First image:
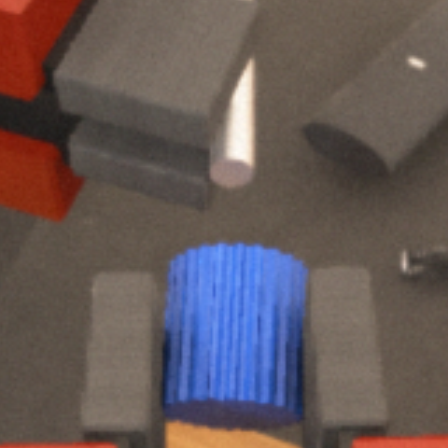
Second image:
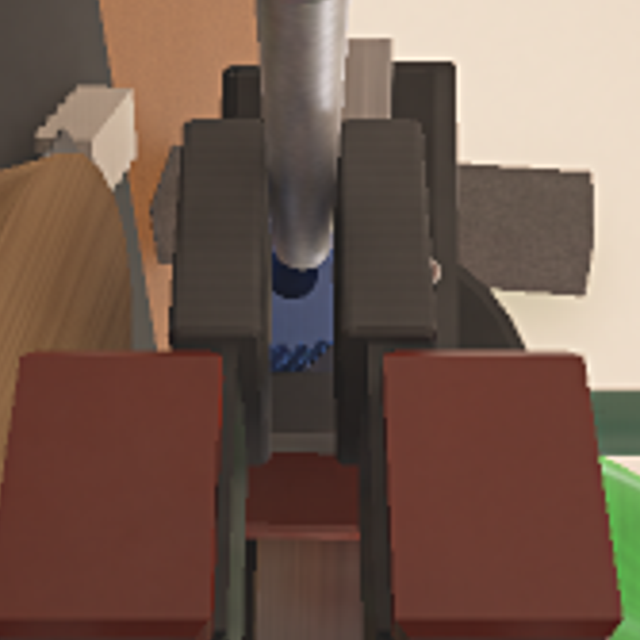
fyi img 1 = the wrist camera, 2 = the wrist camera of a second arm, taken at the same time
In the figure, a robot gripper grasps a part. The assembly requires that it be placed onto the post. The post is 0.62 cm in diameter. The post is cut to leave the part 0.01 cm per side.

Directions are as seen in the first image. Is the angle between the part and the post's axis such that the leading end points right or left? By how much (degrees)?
3 degrees right

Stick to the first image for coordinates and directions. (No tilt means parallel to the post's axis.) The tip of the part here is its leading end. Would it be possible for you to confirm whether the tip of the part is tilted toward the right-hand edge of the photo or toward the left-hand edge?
It is tilted toward the right-hand edge.

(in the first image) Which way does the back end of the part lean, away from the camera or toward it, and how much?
Away from the camera, 13 degrees.

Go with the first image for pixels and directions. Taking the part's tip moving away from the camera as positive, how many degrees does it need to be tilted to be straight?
13°

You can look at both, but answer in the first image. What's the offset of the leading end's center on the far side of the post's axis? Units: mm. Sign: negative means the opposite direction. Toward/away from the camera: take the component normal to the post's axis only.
1

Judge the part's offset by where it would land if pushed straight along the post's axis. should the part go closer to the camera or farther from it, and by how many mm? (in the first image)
closer to the camera, 1 mm

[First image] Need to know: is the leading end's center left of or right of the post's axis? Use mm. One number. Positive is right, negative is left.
1

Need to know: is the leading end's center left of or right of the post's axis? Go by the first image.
Right
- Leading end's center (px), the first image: [238, 271]
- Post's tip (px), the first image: [231, 172]
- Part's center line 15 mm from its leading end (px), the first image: [232, 378]
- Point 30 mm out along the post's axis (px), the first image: [229, 355]
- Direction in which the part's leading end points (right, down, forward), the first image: [0.06, -0.97, 0.26]
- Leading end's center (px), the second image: [291, 273]
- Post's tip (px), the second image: [302, 241]
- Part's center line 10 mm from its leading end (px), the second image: [273, 297]
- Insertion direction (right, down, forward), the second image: [0.00, -0.27, -0.96]
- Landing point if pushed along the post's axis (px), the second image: [289, 230]
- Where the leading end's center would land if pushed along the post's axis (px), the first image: [238, 179]

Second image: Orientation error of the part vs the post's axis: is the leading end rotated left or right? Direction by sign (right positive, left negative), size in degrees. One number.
13

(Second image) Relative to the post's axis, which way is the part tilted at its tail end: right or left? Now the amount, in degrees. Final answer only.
13 degrees left
